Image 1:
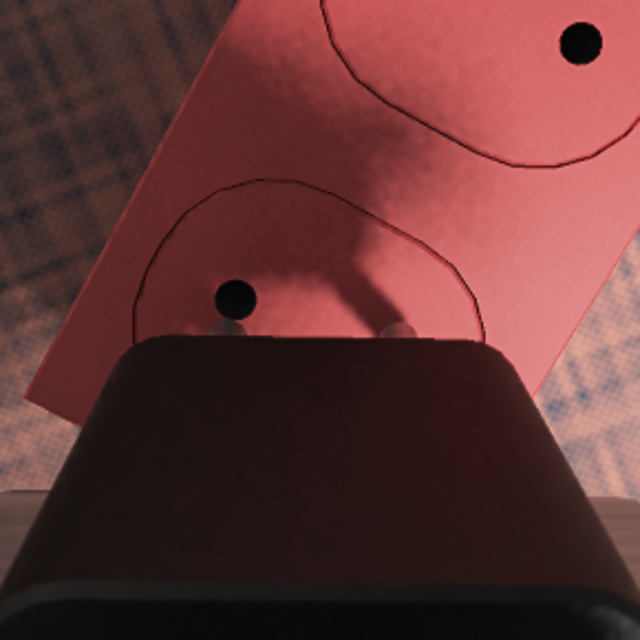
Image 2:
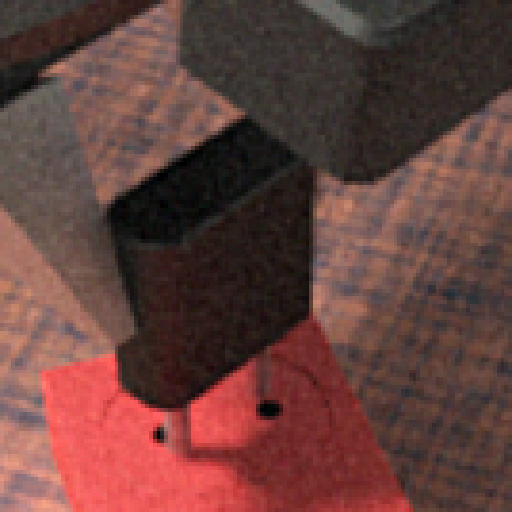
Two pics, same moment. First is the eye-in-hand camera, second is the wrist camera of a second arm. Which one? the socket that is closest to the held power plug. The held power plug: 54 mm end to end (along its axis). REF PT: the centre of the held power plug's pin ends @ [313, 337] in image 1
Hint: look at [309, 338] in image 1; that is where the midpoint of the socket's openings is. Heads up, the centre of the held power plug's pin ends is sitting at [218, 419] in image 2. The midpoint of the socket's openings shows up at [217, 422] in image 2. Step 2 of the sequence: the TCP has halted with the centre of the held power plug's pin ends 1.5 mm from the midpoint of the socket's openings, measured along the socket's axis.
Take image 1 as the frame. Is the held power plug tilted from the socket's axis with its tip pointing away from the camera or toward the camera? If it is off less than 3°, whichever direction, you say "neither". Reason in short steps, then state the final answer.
Tip at [313, 337]
30 mm back along its center line: [316, 481]
If it were straight, that would be at [314, 486]
The difference has a component of 5.2 px toward the camera
At about 11.86 px/mm, that's 5.2 / 11.86 = 0.4 mm
Its tail end leans asin(0.4 / 30) = 1° that way, so its tip points away from the camera
Answer: neither
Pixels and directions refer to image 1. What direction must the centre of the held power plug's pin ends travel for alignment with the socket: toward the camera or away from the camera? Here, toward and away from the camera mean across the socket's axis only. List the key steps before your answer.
Image 1: tip at [313, 337], socket at [309, 338]
Image 2: tip at [218, 419], socket at [217, 422]
Let g be the gap along the axis, d the offset away from image 1's camera, and s the offset to the right in image 1
s ≈ 0.4 mm
In image 1 it looks -0.1 mm out along the axis: 0.38 g + 0.93 d - 0.01 s = -0.1
In image 2 it looks 0.5 mm out along the axis: 0.7 g + 0.51 d - 0.51 s = 0.5
Solving: g = 1.5 mm, d = -0.7 mm
Answer: away
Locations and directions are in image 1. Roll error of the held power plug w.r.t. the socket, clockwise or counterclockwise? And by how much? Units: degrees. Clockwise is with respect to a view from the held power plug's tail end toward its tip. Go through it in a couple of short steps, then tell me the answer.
Across its tip, its midline runs from [209, 336] to [416, 339]
Matched to the socket, that would run from [222, 289] to [403, 385]
So it's rolled about 28° counterclockwise
Answer: 28° counterclockwise
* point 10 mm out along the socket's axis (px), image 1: [309, 377]
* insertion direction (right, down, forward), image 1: [-0.01, -0.14, 0.99]
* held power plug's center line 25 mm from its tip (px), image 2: [215, 313]
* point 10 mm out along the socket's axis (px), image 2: [215, 381]
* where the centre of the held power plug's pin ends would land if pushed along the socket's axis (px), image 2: [218, 425]
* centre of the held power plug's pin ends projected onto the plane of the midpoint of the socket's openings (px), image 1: [313, 332]
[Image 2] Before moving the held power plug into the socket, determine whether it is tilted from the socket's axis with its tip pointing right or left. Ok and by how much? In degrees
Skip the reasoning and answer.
0°
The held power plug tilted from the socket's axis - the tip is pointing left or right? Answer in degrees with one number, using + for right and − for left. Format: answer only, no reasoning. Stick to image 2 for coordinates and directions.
0
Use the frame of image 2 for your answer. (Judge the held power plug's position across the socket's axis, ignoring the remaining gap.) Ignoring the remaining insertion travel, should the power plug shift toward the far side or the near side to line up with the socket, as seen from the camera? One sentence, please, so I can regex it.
It should shift toward the far side.
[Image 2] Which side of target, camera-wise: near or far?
Near.
